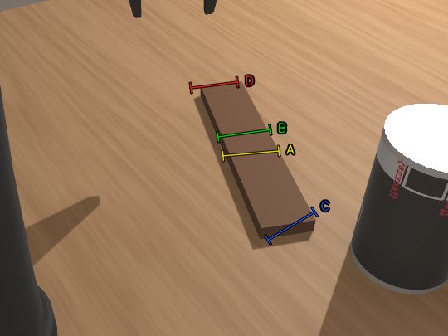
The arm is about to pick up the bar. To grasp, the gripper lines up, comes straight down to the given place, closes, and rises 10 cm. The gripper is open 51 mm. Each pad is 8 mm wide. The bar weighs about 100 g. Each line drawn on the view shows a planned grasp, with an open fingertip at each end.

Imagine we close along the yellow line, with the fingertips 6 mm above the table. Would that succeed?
Yes.
